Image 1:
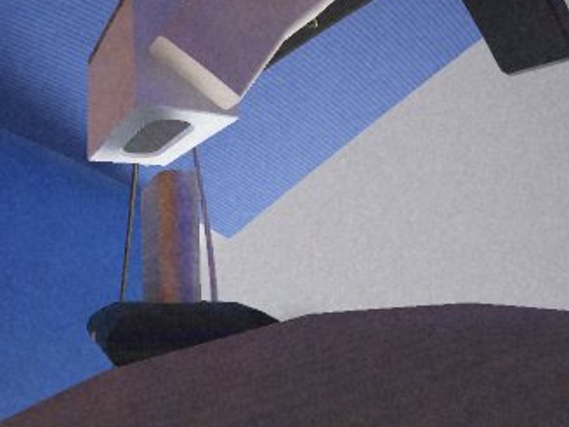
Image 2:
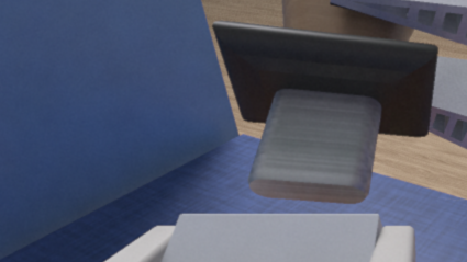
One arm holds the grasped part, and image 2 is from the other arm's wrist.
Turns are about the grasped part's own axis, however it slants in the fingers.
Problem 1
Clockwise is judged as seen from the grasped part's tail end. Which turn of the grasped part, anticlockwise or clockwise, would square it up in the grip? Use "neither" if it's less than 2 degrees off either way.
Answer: anticlockwise
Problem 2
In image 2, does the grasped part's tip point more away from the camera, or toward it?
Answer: toward
